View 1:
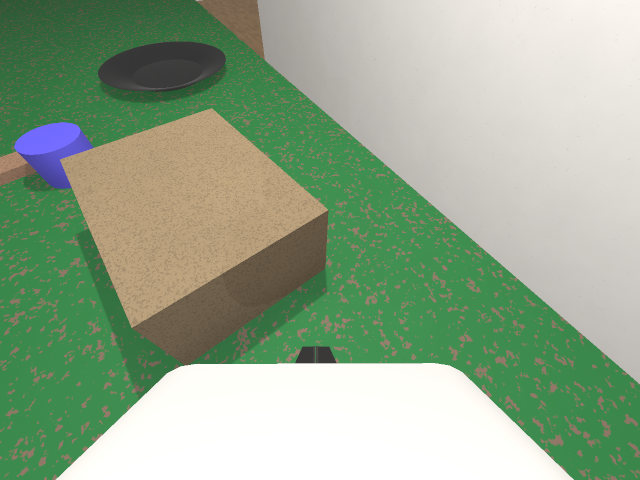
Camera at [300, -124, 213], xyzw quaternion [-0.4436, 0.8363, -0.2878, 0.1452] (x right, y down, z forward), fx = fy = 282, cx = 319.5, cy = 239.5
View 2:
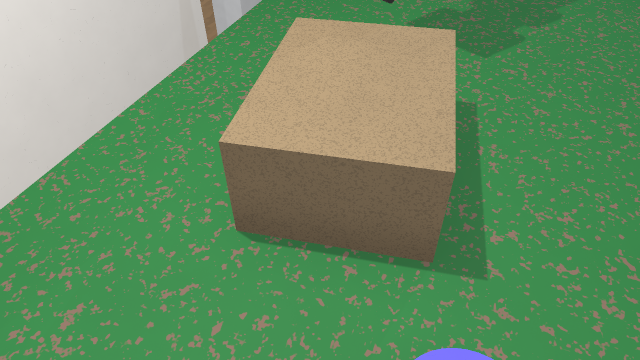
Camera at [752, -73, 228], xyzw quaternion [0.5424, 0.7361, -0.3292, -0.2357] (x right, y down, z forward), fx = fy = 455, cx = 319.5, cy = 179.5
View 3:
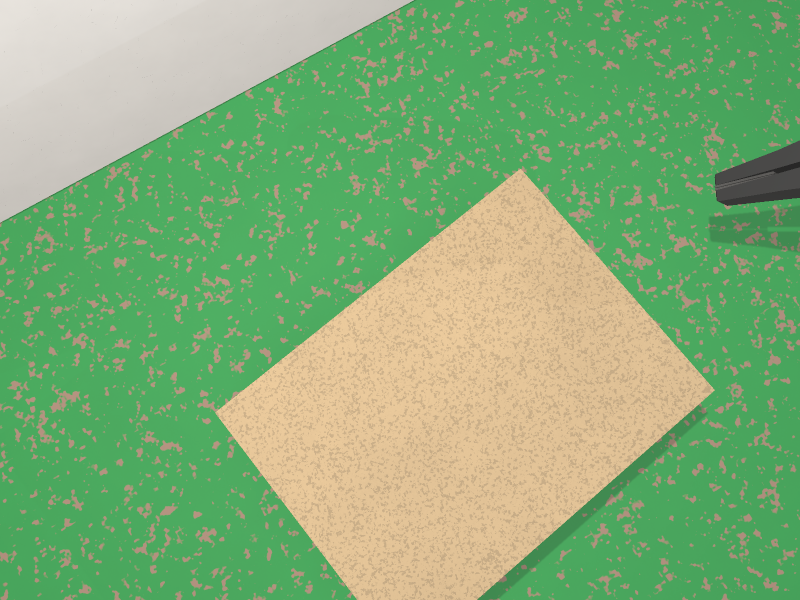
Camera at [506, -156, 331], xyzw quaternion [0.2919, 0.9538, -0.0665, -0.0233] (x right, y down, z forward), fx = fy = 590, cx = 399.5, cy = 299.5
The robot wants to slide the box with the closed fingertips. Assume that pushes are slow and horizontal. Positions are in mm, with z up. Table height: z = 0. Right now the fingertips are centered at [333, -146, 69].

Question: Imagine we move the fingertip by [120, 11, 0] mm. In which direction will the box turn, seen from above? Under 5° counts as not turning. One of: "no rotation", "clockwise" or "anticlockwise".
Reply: no rotation

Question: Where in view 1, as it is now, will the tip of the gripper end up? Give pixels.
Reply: [204, 215]

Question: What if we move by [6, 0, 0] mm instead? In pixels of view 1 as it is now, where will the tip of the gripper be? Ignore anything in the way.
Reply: [309, 346]

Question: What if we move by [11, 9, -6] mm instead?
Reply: [288, 351]
